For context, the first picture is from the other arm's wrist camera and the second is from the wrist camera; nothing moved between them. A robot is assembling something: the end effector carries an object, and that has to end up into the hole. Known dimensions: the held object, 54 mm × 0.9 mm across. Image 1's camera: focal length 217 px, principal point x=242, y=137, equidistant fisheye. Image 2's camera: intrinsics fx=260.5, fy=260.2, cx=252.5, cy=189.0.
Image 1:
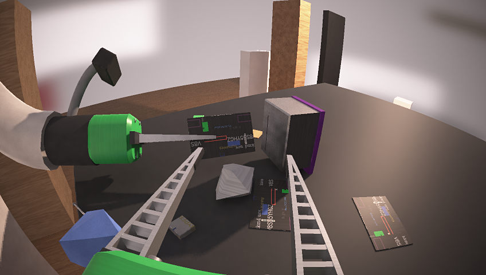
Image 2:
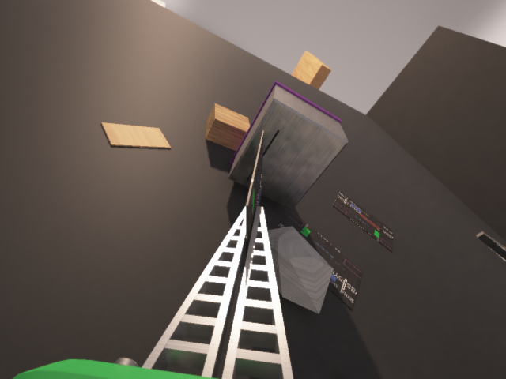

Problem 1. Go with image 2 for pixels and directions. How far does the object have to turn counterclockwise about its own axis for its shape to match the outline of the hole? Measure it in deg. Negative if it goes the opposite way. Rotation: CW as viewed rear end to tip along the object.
-27
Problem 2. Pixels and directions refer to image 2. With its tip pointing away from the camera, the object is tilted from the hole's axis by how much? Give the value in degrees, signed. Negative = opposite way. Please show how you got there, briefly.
If it were straight, the object would be seen about 29° from end-on
It's seen about 29° from end-on
Its rear end leans 29 - 29 = 0°
Final answer: 0
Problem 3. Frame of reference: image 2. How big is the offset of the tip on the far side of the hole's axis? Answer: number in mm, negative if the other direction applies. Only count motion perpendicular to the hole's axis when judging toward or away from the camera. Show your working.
Image 2: tip at x=261, y=165, hole at x=261, y=157
Image 1: tip at x=252, y=131, hole at x=266, y=133
Let g be the gap along the axis, d the offset away from image 2's camera, and s the offset to the right in image 2
s ≈ 1.3 mm
In image 2 it looks 5.3 mm out along the axis: 0.46 g + 0.89 d - 0.01 s = 5.3
In image 1 it looks 18.3 mm out along the axis: 0.9 g + 0.05 d - 0.42 s = 18.3
Solving: g = 21.2 mm, d = -5.0 mm
Final answer: -5.0
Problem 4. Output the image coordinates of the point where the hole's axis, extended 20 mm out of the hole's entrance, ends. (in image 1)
x=253, y=135
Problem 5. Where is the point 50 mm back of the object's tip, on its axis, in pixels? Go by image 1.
x=217, y=136
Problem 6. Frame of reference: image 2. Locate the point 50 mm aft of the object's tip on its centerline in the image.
x=254, y=205
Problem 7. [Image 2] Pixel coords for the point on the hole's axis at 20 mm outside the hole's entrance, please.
x=259, y=169
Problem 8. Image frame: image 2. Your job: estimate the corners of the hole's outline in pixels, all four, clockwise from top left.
x=277, y=130, x=279, y=131, x=247, y=181, x=245, y=180
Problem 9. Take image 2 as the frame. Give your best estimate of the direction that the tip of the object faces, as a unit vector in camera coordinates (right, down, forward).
[0.11, -0.55, 0.83]
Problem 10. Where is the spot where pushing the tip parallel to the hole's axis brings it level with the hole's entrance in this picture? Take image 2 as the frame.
x=263, y=152
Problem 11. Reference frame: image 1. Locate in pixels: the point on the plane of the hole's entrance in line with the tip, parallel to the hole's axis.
x=266, y=130
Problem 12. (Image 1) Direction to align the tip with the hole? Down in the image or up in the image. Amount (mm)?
Down, 4.7 mm
